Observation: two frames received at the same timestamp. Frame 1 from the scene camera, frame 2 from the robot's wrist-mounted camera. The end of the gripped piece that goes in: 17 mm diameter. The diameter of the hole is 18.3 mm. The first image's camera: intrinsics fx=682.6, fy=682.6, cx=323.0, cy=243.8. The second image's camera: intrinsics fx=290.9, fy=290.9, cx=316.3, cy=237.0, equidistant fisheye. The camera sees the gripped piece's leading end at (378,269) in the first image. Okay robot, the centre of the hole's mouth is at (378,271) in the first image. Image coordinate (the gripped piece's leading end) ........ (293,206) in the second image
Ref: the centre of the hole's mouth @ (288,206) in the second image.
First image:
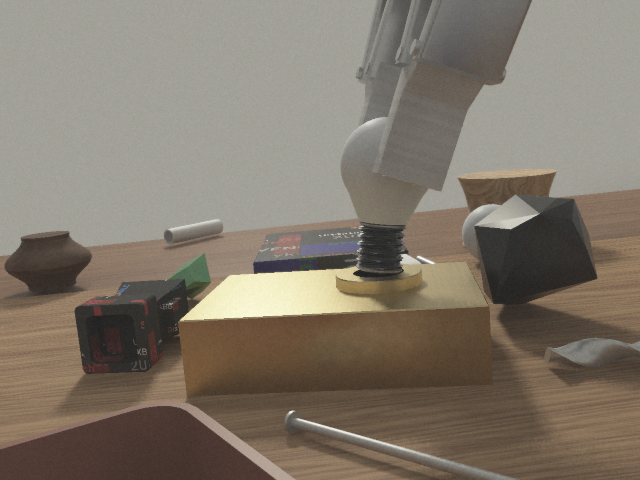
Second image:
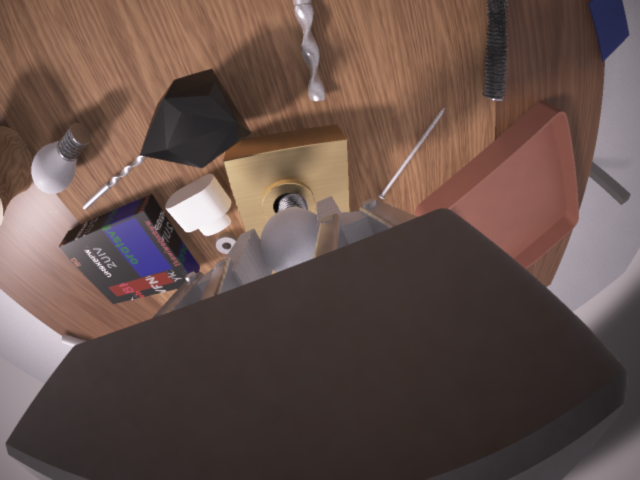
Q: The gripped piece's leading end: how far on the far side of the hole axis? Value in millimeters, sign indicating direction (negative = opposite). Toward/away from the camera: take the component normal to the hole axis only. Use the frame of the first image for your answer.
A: -3
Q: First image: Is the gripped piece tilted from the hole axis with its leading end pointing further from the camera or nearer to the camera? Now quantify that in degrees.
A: 2° nearer
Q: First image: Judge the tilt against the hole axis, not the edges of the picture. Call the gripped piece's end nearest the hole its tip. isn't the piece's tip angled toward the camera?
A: yes
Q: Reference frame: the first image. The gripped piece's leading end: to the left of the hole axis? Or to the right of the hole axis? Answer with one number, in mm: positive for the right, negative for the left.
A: 0
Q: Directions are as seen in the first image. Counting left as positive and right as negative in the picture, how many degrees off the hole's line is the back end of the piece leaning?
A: -8°
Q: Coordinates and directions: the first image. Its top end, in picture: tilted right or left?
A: right
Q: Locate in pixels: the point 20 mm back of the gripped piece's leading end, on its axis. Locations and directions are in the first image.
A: (383,213)
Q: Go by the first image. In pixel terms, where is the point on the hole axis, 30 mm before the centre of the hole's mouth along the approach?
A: (372,188)
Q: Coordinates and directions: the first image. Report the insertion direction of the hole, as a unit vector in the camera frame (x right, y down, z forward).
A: [0.08, 0.98, 0.16]
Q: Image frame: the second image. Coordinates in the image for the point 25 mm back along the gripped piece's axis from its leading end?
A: (294,229)
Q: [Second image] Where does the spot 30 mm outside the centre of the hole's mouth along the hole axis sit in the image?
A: (293,240)
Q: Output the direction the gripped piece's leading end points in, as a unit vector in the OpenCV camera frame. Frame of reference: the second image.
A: [-0.10, -0.56, 0.83]
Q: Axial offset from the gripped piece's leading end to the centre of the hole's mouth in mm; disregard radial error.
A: 1 mm
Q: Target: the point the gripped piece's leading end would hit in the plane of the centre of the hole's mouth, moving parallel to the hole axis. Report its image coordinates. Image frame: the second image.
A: (292,204)
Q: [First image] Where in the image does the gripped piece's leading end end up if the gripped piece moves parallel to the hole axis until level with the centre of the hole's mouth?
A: (379,273)
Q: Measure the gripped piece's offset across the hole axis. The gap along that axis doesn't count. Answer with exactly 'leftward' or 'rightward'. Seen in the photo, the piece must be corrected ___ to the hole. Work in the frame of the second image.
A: leftward
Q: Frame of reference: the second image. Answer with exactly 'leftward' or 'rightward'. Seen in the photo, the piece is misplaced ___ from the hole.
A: rightward
